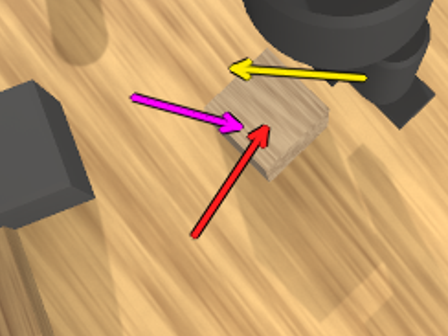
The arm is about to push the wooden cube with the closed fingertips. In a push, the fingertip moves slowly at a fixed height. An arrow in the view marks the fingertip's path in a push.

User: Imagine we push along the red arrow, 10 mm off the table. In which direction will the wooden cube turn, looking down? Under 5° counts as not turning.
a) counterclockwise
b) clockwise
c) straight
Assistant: c
